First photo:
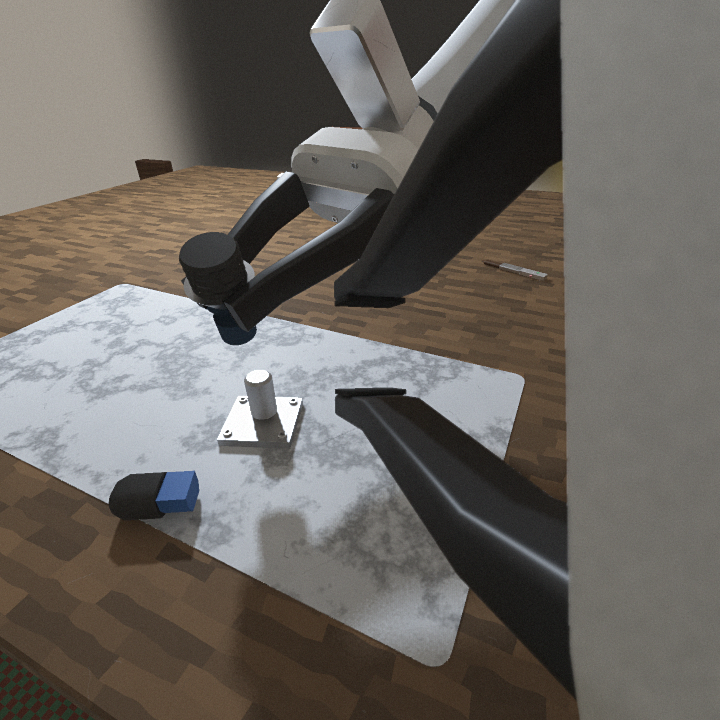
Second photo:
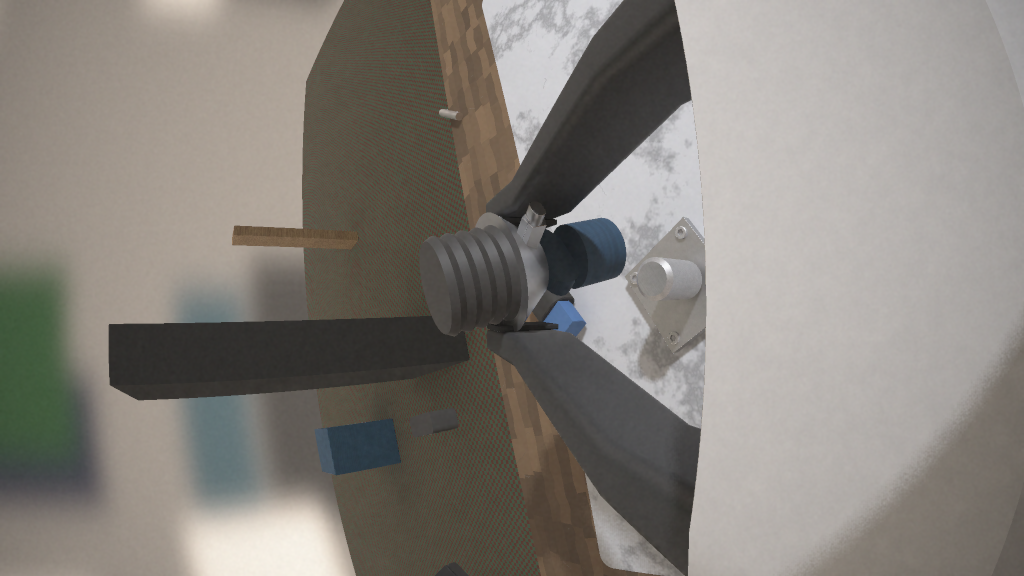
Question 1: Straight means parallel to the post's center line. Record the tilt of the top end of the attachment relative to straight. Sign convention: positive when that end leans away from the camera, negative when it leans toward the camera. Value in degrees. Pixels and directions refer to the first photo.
-18°
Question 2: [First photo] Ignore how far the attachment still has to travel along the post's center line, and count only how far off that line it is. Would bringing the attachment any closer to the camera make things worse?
No
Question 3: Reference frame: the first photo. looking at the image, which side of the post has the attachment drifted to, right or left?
left
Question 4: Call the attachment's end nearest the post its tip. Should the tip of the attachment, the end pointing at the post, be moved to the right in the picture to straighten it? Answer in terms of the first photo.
No
